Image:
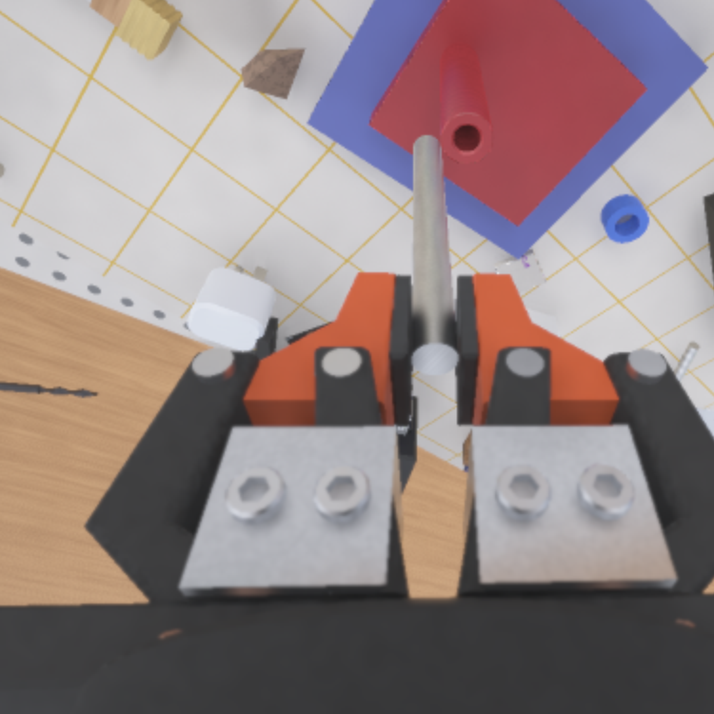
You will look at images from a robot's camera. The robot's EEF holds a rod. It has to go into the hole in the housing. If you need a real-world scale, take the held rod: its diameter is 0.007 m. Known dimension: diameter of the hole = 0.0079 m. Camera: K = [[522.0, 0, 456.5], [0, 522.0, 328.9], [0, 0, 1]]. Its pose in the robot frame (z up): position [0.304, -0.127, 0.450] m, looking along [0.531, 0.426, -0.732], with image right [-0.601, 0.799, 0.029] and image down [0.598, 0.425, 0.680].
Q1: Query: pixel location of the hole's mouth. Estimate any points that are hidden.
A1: [467, 139]
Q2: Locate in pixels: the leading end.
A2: [427, 148]
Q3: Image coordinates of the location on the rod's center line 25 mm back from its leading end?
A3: [429, 198]
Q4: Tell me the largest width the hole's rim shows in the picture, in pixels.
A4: 27
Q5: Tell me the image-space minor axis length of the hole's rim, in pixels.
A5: 26
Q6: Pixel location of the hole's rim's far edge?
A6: [467, 152]
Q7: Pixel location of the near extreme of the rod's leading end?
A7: [426, 135]
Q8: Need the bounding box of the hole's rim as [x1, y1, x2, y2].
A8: [453, 126, 481, 152]
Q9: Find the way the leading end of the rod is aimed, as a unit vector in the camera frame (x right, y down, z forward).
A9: [-0.06, -0.69, 0.72]
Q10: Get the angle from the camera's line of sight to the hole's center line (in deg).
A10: 23
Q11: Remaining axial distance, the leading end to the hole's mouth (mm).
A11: 20.4 mm
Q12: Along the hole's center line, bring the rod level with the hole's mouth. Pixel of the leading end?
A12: [428, 117]
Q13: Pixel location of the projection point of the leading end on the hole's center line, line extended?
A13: [470, 172]
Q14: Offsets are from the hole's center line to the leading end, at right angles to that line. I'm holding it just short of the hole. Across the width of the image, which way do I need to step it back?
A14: To the right.
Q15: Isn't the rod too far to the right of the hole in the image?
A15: No
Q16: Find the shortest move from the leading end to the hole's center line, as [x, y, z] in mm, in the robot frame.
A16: [-1.5, 12.7, 0.0]
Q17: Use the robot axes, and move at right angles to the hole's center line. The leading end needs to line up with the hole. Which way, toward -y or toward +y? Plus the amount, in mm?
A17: 12.7 mm +y
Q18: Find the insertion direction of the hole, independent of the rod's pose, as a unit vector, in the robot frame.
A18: [0.00, 0.00, -1.00]
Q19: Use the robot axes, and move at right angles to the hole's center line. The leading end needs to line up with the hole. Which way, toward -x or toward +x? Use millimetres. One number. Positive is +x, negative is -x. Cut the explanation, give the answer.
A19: -1.5
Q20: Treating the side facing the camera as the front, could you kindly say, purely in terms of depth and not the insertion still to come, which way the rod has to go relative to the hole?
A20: Toward the back
